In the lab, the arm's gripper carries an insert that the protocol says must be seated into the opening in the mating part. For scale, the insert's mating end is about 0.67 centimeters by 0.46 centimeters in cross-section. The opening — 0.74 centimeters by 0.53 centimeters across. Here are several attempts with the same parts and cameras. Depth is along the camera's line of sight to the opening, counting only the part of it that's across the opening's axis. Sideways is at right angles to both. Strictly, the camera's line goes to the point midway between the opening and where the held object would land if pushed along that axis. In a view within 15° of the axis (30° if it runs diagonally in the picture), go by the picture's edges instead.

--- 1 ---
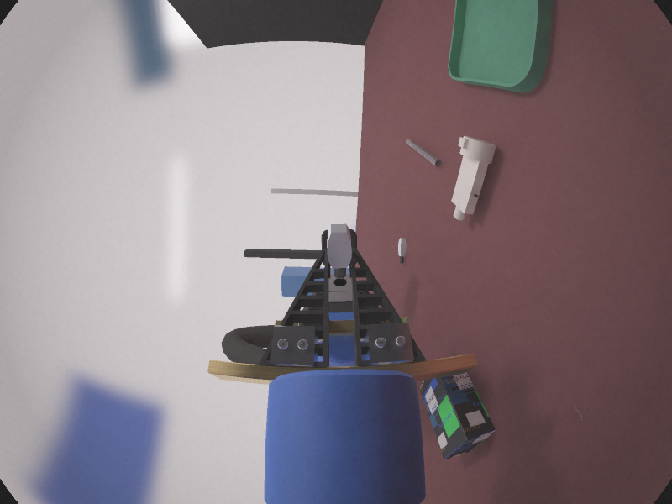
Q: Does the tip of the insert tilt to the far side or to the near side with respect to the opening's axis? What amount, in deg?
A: 0 deg
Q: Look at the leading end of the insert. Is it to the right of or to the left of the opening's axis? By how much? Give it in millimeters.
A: 0.0 mm
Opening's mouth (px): (340, 282)
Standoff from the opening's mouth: 7.0 mm

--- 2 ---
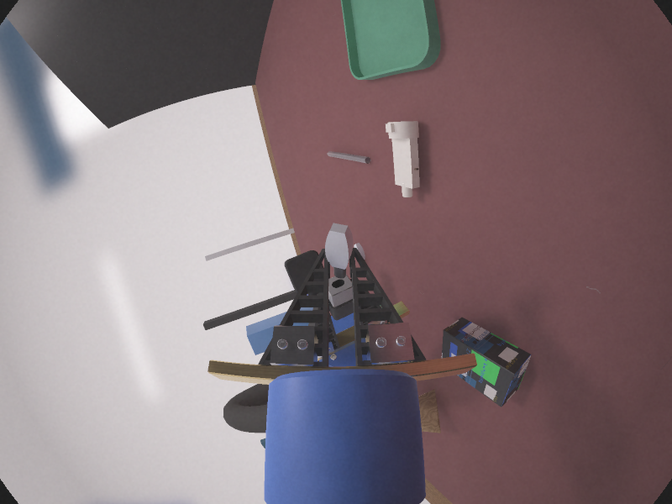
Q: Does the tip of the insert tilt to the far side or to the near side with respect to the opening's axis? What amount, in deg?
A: 7 deg to the far side
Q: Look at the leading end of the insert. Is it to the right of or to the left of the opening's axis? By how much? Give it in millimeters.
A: 1.9 mm right
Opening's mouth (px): (338, 283)
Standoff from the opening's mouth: 6.1 mm

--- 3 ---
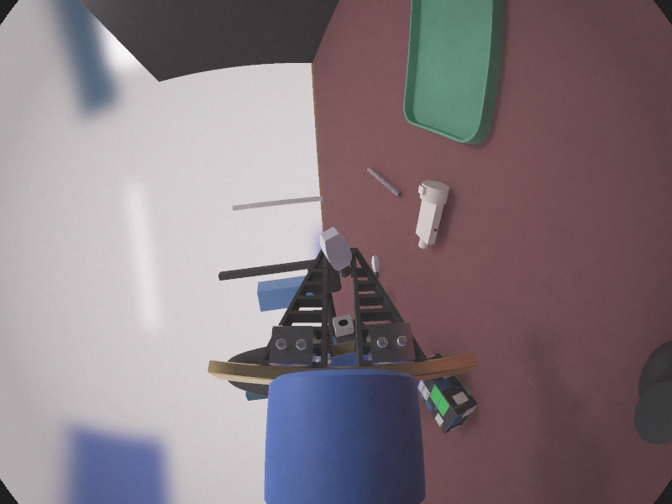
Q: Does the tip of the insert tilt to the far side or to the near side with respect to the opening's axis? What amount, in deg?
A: 6 deg to the far side
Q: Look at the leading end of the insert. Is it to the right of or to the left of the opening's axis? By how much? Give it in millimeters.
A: 1.9 mm right
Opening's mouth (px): (343, 322)
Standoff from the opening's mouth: 65.3 mm

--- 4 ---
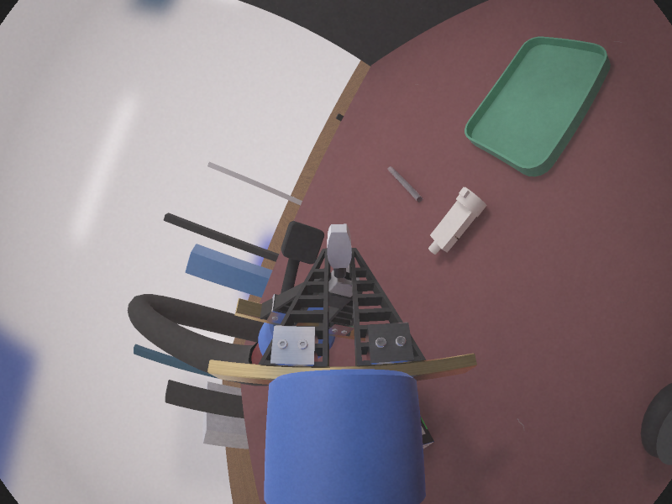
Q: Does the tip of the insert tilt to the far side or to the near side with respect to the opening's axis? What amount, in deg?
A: 18 deg to the far side
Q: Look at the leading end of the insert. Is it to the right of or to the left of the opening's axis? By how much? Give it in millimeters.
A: 4.0 mm left
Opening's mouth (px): (348, 276)
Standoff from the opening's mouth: 1.5 mm

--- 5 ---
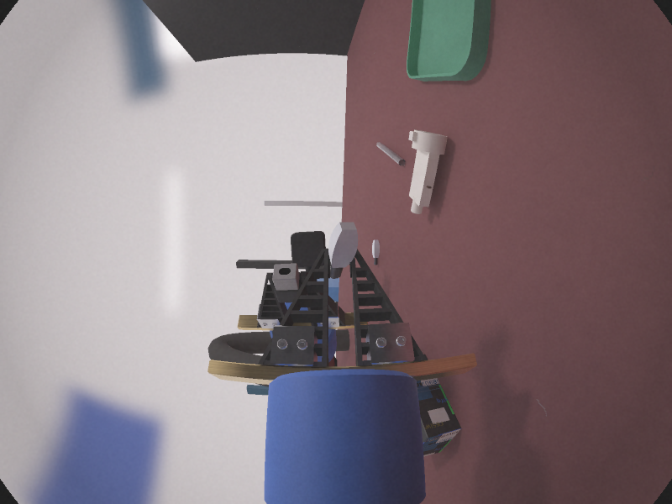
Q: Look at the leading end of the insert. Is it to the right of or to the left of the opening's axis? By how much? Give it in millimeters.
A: 27.8 mm right
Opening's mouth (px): (284, 271)
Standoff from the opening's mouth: 7.7 mm
